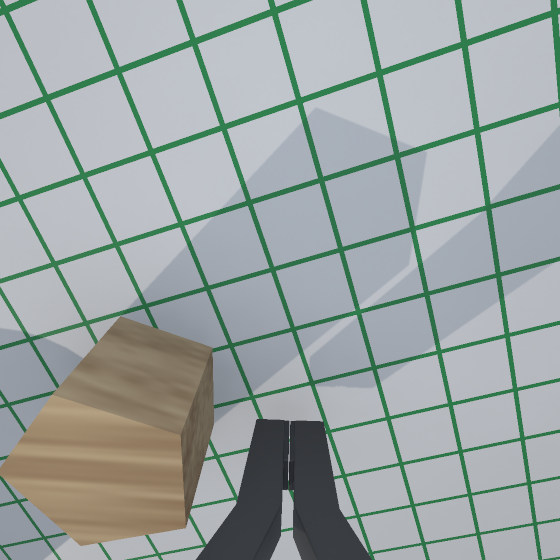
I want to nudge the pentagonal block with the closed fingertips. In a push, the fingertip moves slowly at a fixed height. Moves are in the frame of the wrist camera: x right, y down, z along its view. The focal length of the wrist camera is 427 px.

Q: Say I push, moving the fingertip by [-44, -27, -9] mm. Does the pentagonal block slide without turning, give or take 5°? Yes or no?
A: No
